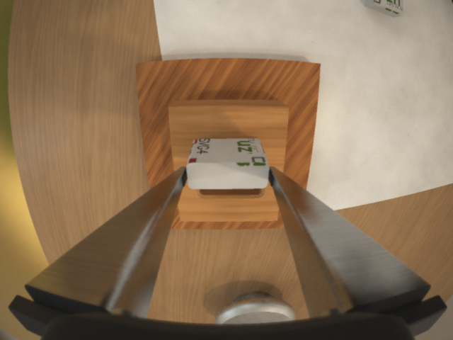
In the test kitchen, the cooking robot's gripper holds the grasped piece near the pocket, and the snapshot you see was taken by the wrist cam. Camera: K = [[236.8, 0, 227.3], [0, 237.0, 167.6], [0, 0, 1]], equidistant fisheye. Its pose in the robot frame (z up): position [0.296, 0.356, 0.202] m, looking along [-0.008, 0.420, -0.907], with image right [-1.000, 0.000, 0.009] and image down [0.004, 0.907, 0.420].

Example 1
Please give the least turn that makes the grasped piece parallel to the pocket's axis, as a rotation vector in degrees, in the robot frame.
[5, 1, 0]
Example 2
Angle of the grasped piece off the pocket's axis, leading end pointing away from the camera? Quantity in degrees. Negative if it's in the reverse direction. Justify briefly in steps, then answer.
Leading end at [226, 150]
30 mm back along its center line: [227, 172]
If it were straight, that would be at [227, 169]
The difference has a component of 4.0 px farther from the camera
At about 1.59 px/mm, that's 4.0 / 1.59 = 2.5 mm
Its tail end leans asin(2.5 / 30) = 5° that way, so its leading end points closer to the camera
Answer: -5
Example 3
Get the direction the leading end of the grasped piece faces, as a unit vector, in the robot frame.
[0.02, -0.08, -1.00]
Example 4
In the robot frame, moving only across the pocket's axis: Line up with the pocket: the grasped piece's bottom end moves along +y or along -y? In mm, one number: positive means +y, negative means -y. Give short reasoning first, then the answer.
Move right ≈ 2.2 mm, along [-1.00, -0.03, 0.00]
Move farther from the camera ≈ 28.1 mm, along [-0.03, 1.00, 0.00]
y: 2.2 × -0.03 + 28.1 × 1.0 = 28.0 mm
Answer: 28.0
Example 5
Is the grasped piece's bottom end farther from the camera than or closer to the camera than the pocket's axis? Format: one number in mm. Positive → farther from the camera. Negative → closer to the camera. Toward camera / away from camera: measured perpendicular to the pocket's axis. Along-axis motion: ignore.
-28.1
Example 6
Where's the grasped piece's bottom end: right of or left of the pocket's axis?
left
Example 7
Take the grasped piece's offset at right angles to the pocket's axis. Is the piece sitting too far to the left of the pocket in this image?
Yes
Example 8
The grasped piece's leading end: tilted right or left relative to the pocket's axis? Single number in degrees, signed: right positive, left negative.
-1
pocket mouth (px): [230, 185]
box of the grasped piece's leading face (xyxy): [192, 138, 260, 162]
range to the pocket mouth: 17.5 cm
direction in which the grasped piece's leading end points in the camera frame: [-0.02, -0.50, 0.87]
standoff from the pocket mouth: 1.2 mm
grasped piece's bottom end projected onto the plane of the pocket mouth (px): [226, 149]
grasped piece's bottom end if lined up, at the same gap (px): [230, 186]
